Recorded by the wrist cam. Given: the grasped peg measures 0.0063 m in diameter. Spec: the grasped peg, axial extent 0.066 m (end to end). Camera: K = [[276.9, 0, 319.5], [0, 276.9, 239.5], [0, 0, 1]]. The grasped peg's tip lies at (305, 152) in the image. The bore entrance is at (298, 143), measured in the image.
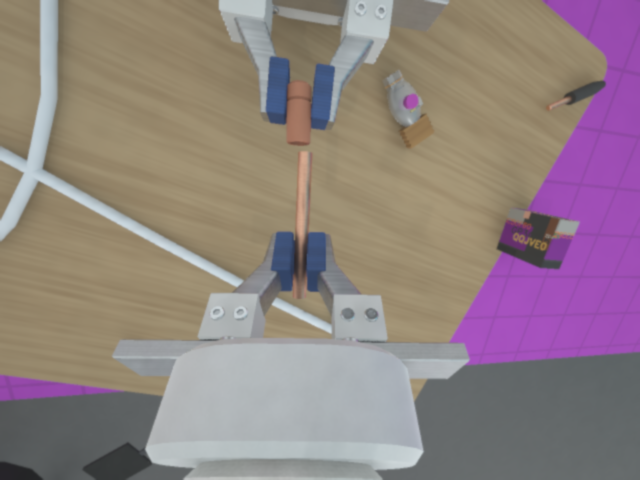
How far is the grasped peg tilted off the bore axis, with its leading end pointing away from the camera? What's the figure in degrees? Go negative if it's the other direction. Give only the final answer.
-1
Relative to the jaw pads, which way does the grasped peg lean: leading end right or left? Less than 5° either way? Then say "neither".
neither
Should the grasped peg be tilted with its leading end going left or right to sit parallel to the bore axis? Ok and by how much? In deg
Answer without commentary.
Left, 1°
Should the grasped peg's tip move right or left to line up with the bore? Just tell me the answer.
Left
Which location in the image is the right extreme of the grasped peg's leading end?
(312, 153)
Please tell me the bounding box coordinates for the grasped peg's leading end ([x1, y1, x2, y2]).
[298, 151, 312, 153]
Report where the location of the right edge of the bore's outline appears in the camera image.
(307, 143)
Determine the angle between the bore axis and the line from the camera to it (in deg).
78°
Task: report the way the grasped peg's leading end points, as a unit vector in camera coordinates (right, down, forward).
[0.05, -0.99, -0.15]
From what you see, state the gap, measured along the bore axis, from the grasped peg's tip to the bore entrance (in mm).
3 mm
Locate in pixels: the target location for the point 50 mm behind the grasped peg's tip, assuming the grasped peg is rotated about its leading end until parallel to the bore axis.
(303, 264)
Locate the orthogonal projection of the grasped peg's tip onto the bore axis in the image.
(298, 151)
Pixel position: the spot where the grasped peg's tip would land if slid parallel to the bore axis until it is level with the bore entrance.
(305, 144)
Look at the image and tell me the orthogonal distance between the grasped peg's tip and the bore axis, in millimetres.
3 mm
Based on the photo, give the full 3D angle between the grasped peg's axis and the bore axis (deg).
2°
